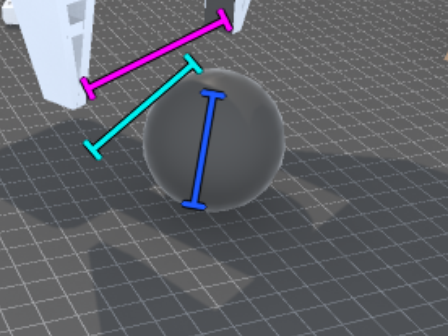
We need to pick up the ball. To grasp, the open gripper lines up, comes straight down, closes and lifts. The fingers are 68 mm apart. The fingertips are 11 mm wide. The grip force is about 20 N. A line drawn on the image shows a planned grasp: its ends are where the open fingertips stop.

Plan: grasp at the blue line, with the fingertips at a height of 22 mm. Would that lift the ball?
Yes.
